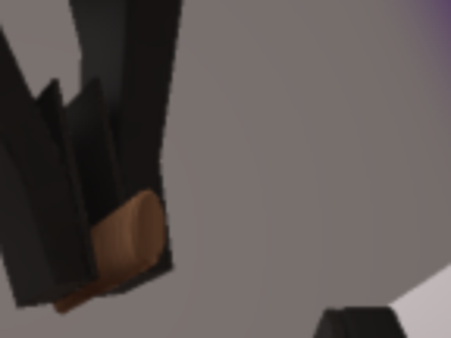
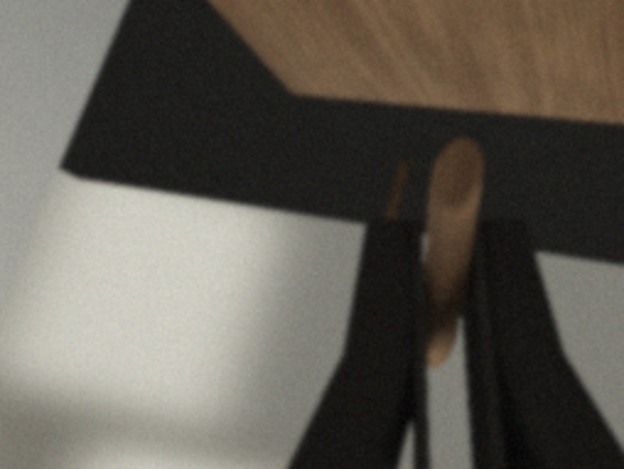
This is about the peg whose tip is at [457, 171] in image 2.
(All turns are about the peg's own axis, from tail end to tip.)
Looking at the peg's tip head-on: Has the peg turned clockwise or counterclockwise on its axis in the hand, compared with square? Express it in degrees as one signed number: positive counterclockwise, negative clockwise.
-15
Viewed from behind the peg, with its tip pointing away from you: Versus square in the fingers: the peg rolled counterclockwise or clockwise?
Counterclockwise
